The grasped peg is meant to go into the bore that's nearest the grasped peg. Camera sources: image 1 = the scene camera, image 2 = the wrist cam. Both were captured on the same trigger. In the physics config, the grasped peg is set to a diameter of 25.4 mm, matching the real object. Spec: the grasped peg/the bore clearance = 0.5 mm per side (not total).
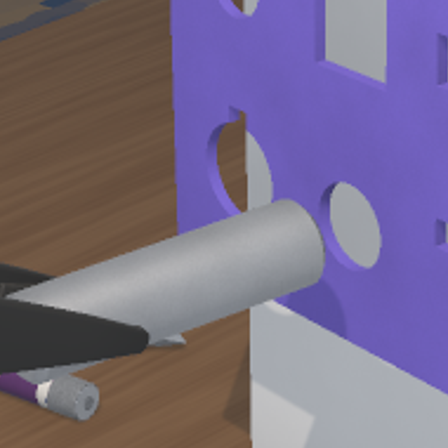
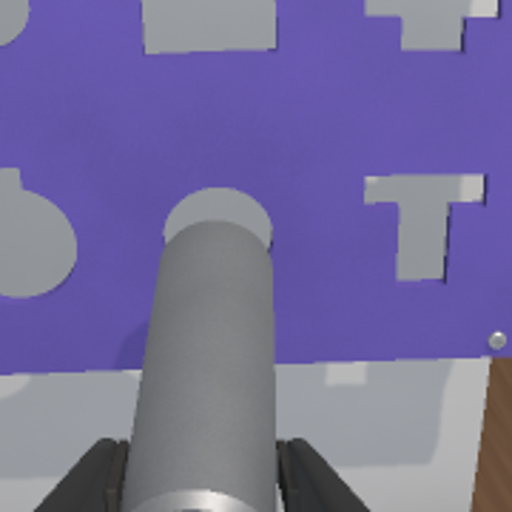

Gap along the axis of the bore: 16.2 mm
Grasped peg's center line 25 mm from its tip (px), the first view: (227, 266)
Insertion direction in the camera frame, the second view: [0.00, -0.56, 0.83]
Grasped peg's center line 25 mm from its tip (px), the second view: (212, 325)

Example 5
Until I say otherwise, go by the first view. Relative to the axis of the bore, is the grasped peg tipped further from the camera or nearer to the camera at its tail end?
Further

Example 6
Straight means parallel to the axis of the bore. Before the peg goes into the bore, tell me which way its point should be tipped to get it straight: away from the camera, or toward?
Away
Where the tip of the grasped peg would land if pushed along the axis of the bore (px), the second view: (215, 236)
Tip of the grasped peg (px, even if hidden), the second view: (216, 266)
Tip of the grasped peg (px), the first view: (301, 240)
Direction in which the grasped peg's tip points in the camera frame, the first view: [0.89, -0.30, 0.34]
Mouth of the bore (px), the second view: (218, 238)

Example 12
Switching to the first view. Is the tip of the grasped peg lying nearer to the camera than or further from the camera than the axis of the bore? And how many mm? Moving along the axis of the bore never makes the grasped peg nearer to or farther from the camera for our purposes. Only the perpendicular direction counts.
0.3 mm further
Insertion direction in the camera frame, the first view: [0.87, -0.28, 0.39]
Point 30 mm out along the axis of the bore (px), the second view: (220, 298)
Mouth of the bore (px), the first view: (349, 227)
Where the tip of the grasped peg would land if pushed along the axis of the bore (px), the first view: (347, 224)
